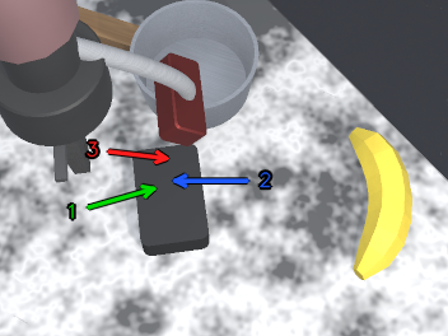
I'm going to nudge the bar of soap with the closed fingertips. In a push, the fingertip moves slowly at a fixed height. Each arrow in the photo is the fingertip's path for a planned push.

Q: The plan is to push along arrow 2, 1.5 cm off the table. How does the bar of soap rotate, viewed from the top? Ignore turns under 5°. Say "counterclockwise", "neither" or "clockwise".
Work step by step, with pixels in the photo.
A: The push goes from (247, 180) to (175, 180).
In the photo, it goes mostly left.
The center of mass is at (170, 199).
The push's line passes above the center of mass.
Pushing left, above the center of mass, turns it counterclockwise.
Answer: counterclockwise
